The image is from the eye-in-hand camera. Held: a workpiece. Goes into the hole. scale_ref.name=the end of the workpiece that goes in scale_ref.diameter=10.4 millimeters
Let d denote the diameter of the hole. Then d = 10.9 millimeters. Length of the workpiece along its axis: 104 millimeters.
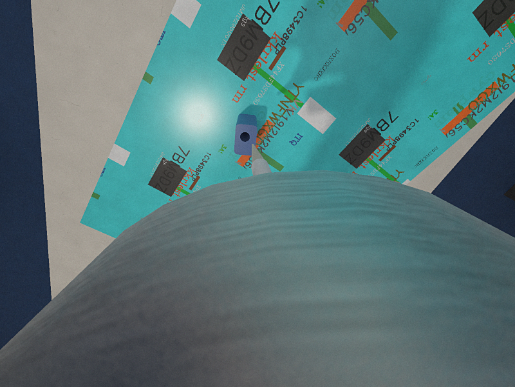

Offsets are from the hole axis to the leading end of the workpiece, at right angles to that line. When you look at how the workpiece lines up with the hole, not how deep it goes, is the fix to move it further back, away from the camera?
Yes
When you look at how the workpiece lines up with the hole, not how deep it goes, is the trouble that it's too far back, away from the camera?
No
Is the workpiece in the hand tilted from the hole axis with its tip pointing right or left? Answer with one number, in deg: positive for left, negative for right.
6
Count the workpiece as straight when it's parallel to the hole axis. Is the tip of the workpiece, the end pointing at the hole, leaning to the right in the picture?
No
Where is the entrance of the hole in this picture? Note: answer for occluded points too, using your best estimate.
[244, 137]
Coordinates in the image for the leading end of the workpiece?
[252, 144]
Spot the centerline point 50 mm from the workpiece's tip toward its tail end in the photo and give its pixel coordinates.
[260, 168]
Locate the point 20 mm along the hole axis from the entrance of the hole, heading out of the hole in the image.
[244, 142]
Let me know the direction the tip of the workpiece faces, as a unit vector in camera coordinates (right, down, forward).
[-0.12, -0.49, 0.86]
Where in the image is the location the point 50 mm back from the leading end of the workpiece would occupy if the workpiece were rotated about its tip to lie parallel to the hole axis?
[253, 169]
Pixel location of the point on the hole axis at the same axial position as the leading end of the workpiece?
[243, 158]
